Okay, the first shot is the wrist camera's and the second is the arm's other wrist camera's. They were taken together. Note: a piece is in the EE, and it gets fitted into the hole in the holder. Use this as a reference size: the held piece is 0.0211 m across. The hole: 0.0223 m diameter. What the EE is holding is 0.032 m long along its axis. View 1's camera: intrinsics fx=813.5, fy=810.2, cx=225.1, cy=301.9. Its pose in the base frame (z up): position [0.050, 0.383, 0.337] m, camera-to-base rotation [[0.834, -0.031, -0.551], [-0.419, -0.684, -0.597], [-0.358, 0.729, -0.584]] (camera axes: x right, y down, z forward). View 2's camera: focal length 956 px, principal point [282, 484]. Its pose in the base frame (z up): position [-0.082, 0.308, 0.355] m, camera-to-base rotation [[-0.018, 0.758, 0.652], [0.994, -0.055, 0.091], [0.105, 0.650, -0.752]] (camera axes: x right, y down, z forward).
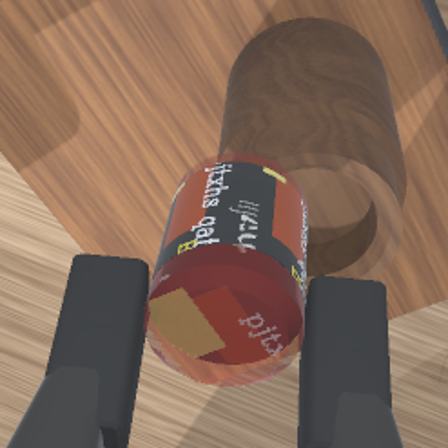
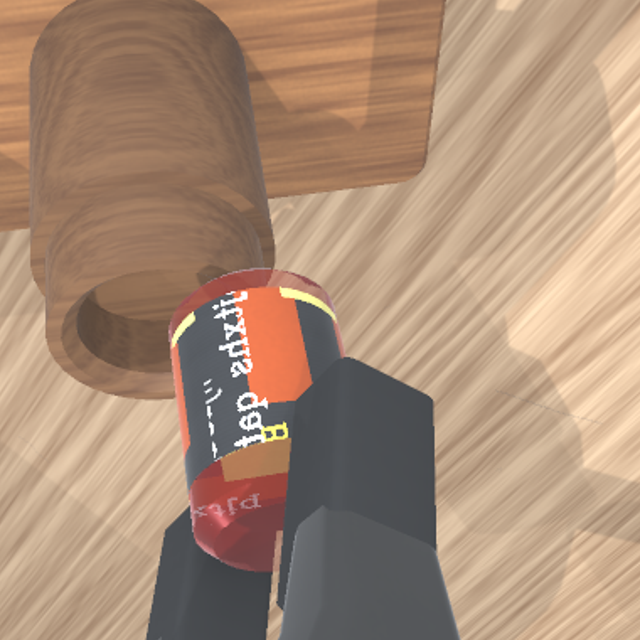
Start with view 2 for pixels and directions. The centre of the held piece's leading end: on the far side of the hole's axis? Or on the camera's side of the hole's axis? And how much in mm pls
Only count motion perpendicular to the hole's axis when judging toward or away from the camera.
7.0 mm to the camera's side
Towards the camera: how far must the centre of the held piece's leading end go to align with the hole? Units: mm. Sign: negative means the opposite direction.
-7.0
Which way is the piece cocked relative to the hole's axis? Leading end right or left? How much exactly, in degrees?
2° left
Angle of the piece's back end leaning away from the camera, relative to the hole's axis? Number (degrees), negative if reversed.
-1
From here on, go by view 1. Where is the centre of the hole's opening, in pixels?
[310, 232]
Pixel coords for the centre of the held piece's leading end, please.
[240, 205]
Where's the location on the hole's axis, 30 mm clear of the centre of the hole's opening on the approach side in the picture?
[314, 357]
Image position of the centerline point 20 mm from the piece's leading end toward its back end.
[229, 282]
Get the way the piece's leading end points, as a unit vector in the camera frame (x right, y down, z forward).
[0.09, -0.63, 0.77]
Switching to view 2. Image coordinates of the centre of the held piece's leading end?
[250, 315]
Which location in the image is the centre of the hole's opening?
[161, 336]
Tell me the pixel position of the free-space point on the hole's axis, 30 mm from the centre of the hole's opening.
[177, 535]
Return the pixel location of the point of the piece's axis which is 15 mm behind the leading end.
[267, 412]
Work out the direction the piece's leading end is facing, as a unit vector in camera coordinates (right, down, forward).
[-0.16, -0.86, 0.49]
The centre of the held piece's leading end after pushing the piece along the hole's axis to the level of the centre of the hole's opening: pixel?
[247, 293]
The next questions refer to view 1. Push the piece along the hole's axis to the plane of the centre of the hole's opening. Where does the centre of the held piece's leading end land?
[241, 193]
